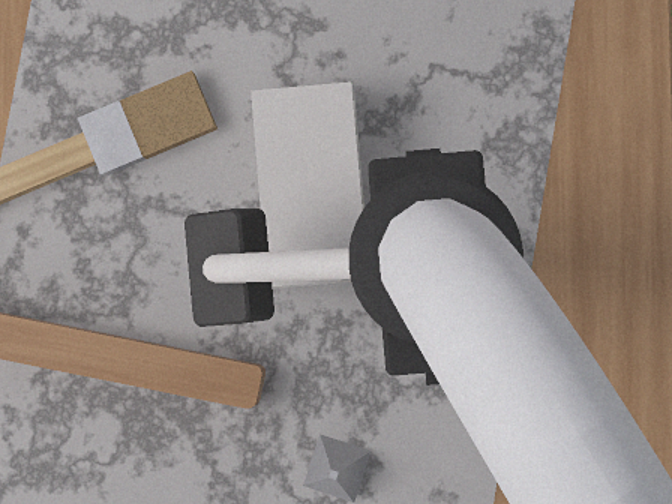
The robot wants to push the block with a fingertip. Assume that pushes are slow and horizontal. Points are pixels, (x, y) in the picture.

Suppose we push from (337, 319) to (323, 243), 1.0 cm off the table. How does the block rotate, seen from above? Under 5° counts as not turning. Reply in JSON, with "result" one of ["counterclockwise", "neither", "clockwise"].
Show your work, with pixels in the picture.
In the picture, it goes mostly up.
The center of mass is at (312, 187).
The push's line passes through the center of mass.
Pushing up, through the center of mass, slides it with almost no turn.
Answer: {"result": "neither"}
